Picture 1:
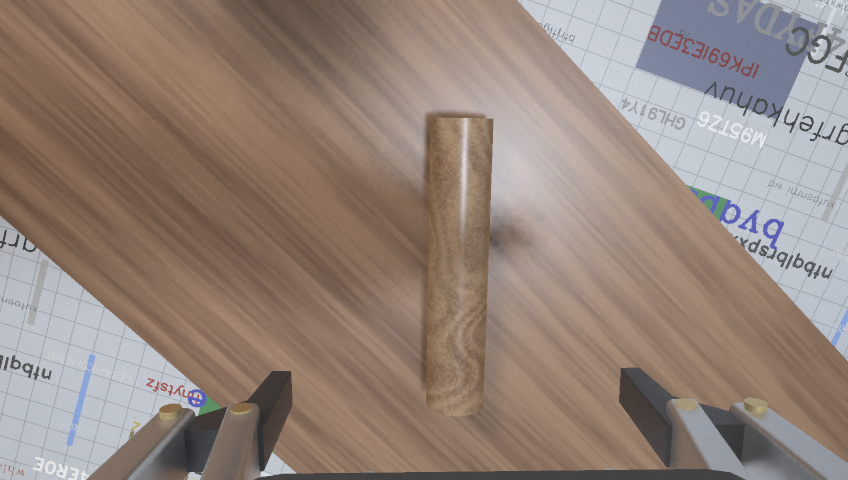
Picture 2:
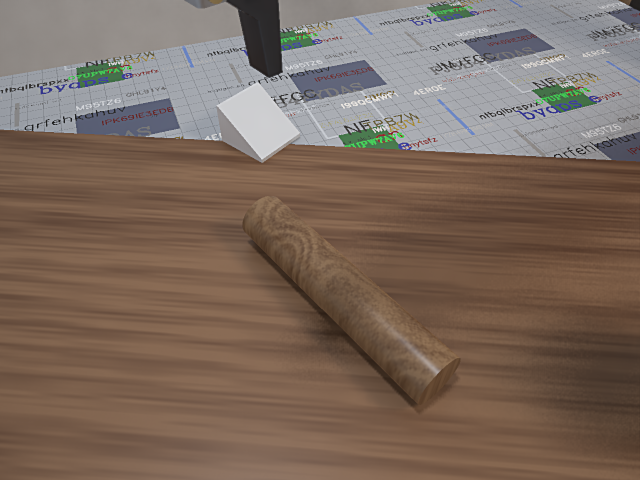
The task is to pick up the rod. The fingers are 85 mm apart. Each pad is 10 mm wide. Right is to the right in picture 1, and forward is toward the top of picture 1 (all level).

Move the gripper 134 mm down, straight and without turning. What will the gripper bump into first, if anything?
Nothing

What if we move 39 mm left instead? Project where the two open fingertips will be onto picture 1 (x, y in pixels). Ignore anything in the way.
[140, 389] and [470, 386]

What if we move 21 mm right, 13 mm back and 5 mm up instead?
[374, 444] and [706, 440]

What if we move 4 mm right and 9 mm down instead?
[313, 373] and [624, 370]
